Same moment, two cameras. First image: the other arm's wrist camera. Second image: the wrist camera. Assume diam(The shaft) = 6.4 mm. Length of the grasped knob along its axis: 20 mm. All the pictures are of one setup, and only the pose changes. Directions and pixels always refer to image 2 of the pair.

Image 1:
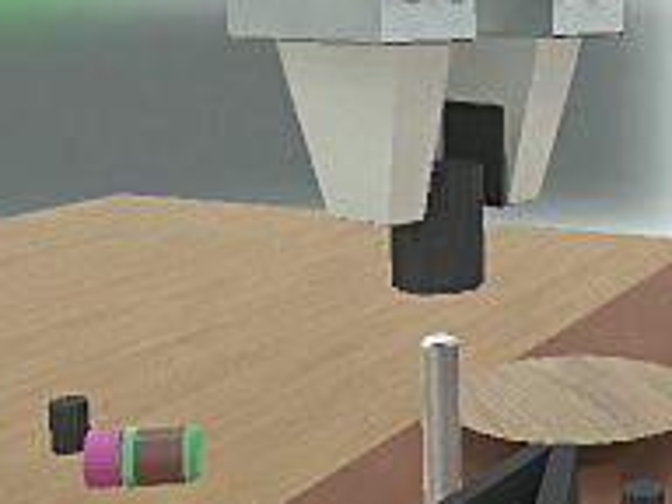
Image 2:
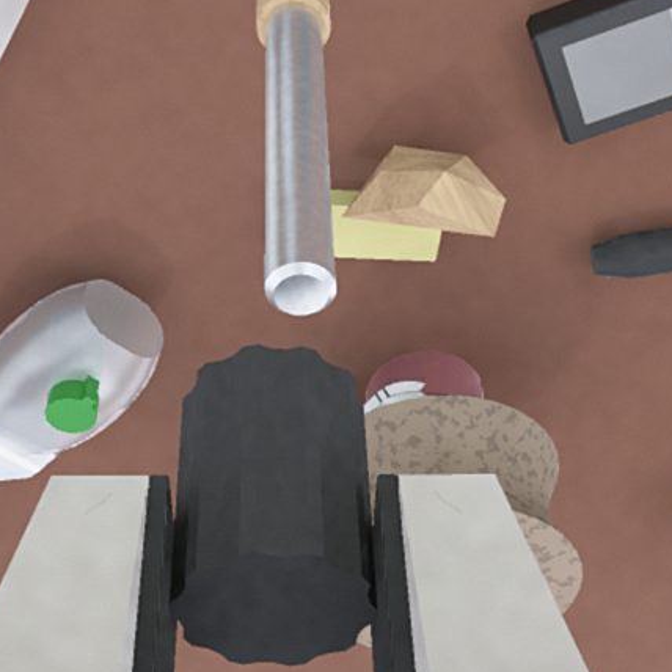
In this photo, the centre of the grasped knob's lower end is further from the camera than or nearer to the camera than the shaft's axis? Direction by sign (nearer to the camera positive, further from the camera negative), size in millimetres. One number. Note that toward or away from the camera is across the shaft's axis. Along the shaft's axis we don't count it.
-3.1
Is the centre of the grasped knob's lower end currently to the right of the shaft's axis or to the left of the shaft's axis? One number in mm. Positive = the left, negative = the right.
2.5
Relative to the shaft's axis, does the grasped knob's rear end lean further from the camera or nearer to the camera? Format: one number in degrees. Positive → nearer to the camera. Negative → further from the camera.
0

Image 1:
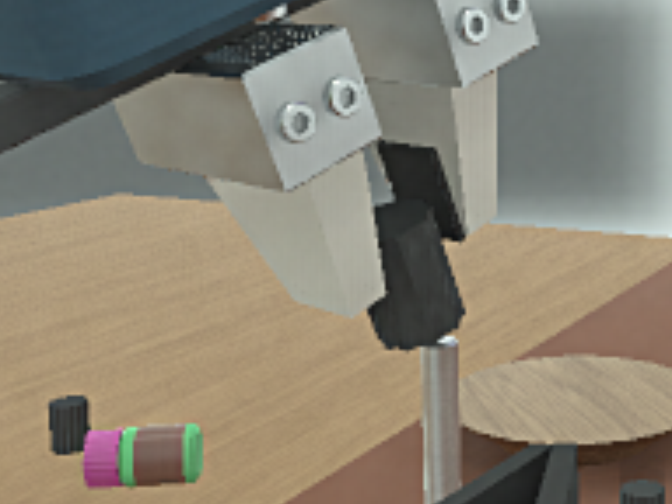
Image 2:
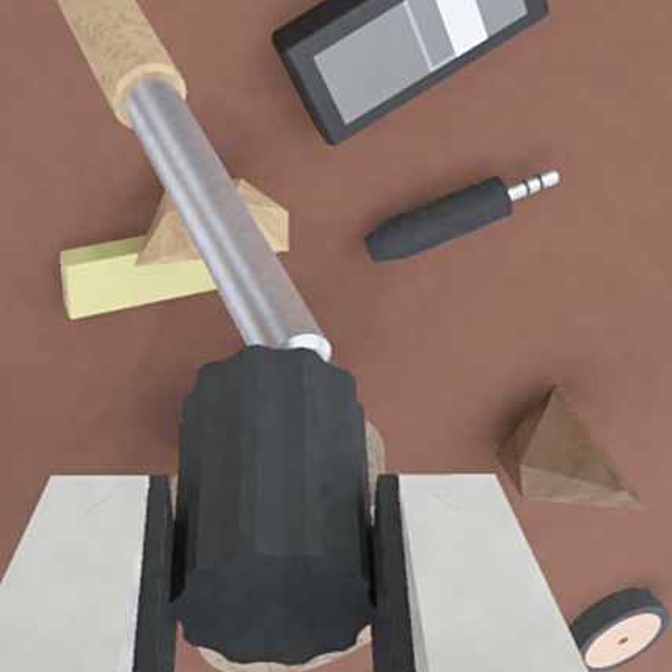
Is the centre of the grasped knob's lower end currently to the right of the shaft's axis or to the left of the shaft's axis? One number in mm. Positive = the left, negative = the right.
3.6
